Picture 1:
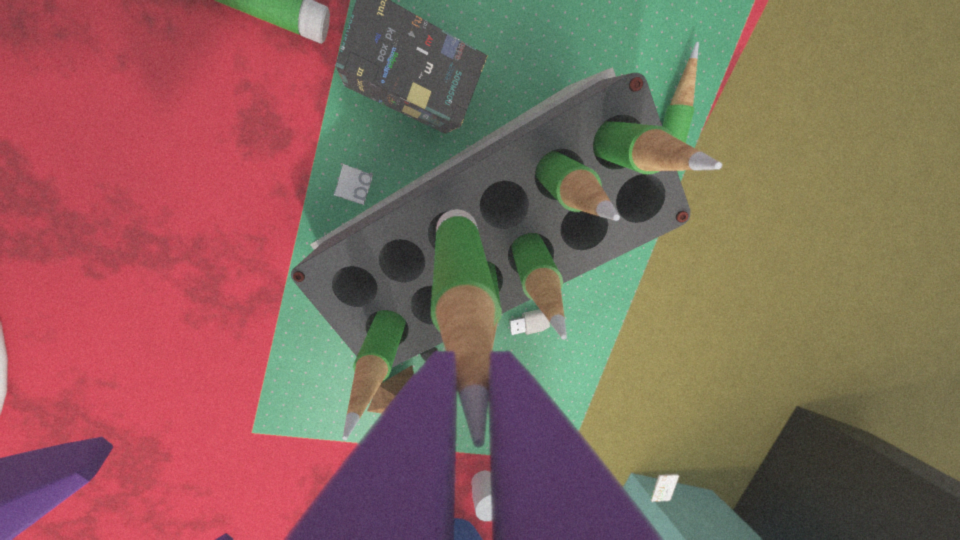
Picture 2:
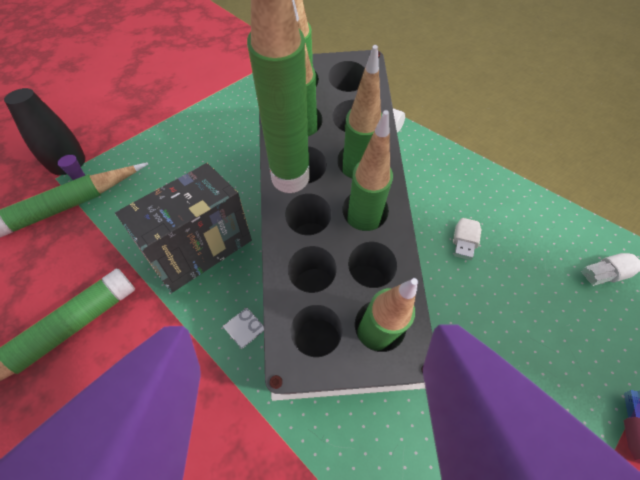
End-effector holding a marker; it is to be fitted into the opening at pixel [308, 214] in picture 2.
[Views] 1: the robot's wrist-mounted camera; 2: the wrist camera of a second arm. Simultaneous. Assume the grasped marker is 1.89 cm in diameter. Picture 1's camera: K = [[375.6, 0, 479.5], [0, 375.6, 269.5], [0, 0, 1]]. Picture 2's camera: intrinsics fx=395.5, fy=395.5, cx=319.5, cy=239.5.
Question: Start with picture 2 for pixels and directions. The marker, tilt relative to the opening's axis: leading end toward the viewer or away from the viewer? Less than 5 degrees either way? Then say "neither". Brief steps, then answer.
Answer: If it were straight, the marker would be seen about 31° from end-on
It's seen about 34° from end-on
Its tail end leans 34 - 31 = 3° away from the viewer, so its leading end points toward the viewer
Answer: neither

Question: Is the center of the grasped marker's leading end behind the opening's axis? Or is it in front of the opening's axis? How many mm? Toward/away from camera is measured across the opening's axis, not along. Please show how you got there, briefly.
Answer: Picture 2: leading end at (290, 178), opening at (308, 214)
Picture 1: leading end at (456, 228), opening at (451, 234)
Let g be the gap along the axis, d the offset away from picture 2's camera, and s the offset to the right in picture 2
s ≈ -6.9 mm
In picture 2 it looks 19.0 mm out along the axis: 0.43 g + 0.9 d + 0.03 s = 19.0
In picture 1 it looks -2.8 mm out along the axis: 0.31 g - 0.65 d + 0.69 s = -2.8
Solving: g = 25.5 mm, d = 9.2 mm
Answer: 9.2 mm behind
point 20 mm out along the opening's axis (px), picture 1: (449, 246)
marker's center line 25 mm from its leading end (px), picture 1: (458, 246)
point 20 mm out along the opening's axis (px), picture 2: (306, 197)
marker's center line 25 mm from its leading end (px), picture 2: (287, 146)
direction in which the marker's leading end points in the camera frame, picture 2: [-0.01, 0.42, 0.91]
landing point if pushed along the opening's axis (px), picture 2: (294, 201)
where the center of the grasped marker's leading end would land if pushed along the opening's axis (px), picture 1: (458, 214)
